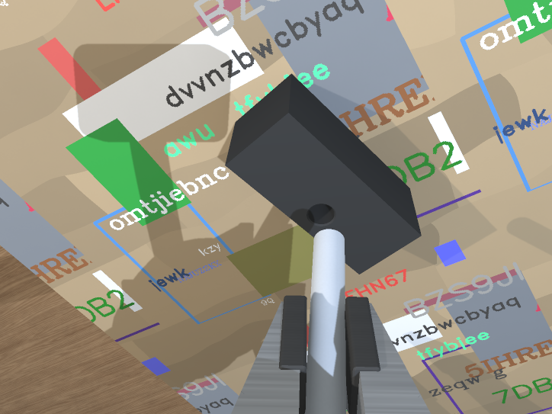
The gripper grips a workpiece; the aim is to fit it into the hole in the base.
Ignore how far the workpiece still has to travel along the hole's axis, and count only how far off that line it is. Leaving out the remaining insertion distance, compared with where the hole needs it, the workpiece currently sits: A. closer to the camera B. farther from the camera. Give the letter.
A
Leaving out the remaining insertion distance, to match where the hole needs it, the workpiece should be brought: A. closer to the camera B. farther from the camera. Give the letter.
B
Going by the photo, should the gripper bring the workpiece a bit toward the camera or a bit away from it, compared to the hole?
A bit away from the camera, 21 mm.
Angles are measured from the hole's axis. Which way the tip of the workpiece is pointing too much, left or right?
It points too much to the right.
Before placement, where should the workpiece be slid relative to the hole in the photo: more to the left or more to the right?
It should be slid more to the left.
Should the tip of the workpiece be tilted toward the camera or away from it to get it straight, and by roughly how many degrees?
Away from the camera, 2°
